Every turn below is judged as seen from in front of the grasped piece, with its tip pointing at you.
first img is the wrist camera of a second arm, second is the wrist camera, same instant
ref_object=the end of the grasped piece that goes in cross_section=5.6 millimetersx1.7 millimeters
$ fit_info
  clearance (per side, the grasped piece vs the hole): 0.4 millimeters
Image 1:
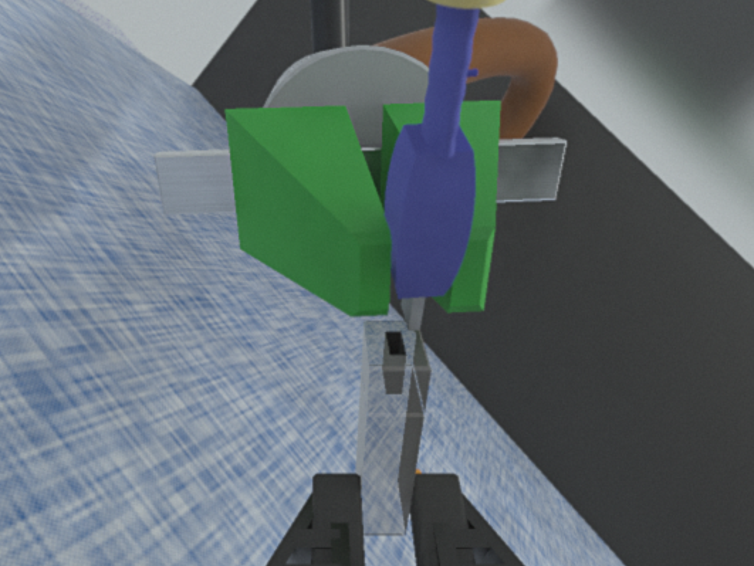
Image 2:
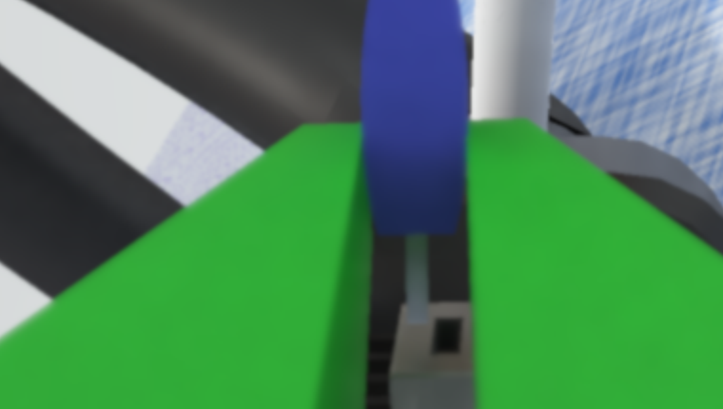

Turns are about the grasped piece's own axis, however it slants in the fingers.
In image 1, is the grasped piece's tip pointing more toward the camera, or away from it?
Away
